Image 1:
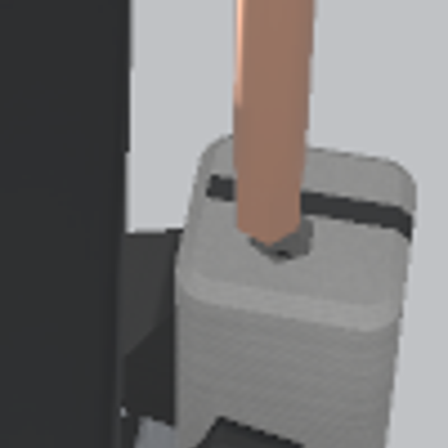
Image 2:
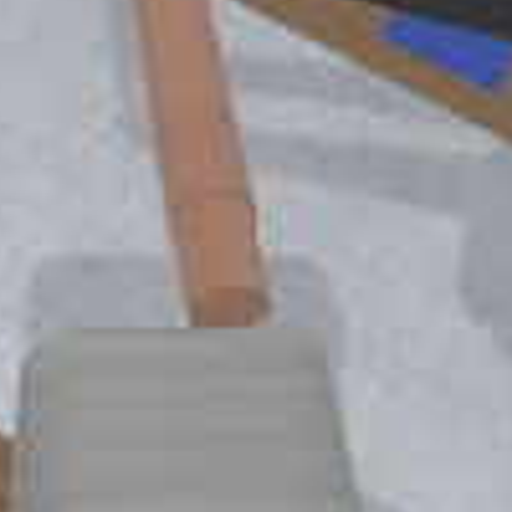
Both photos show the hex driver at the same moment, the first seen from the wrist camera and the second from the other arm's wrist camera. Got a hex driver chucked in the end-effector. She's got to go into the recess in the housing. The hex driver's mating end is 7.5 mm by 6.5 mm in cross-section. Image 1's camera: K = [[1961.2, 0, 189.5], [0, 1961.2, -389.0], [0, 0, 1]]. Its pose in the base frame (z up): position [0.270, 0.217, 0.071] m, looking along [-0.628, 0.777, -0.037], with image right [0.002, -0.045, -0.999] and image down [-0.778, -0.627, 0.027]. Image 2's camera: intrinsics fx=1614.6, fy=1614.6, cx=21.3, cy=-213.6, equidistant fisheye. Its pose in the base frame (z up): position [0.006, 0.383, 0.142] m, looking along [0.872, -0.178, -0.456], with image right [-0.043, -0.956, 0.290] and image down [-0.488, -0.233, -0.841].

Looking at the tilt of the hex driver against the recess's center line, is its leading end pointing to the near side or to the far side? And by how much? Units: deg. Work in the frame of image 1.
0 deg
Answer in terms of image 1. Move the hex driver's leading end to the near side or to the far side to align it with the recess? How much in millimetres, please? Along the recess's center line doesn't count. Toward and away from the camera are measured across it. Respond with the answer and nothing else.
4 mm to the far side
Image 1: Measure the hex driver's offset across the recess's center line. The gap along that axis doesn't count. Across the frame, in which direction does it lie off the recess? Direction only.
left
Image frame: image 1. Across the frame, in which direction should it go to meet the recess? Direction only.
right
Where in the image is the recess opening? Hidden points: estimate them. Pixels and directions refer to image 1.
(282, 233)
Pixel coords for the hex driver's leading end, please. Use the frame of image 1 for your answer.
(266, 216)
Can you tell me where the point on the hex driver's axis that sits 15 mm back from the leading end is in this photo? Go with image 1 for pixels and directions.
(270, 129)
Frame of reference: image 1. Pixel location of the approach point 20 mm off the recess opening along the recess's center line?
(287, 120)
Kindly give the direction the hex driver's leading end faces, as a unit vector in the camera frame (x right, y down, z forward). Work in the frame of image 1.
[0.00, 0.78, 0.63]
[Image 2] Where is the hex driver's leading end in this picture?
(229, 310)
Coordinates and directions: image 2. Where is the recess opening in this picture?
(190, 406)
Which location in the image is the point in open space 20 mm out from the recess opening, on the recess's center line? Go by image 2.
(161, 222)
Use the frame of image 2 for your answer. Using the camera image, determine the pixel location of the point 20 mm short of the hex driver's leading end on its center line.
(197, 142)
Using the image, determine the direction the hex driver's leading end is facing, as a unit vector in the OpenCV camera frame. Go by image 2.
[0.04, 0.49, -0.87]
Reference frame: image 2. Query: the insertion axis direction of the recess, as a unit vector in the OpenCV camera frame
[0.04, 0.49, -0.87]
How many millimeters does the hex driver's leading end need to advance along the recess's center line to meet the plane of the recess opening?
9 mm
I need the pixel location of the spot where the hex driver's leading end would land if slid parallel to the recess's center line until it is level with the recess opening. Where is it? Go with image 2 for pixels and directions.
(245, 394)
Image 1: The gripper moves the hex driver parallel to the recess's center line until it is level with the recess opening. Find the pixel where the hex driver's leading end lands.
(264, 263)
